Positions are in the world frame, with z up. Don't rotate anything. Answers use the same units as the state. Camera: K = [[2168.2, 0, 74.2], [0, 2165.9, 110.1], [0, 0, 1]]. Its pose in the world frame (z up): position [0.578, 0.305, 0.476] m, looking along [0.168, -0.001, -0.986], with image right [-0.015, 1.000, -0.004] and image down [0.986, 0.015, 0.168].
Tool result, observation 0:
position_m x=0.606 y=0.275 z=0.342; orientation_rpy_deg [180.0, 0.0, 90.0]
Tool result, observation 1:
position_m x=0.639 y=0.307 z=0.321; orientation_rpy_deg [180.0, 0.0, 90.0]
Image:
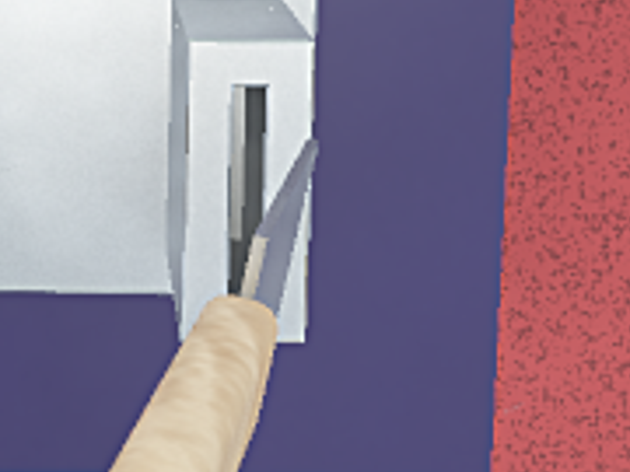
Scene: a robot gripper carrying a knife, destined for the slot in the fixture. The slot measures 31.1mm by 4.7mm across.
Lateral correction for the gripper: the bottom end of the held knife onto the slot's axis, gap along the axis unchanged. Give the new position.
x=0.640 y=0.302 z=0.321
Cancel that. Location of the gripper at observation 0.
x=0.606 y=0.275 z=0.342
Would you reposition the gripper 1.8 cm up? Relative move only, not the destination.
x=0.000 y=0.000 z=0.018
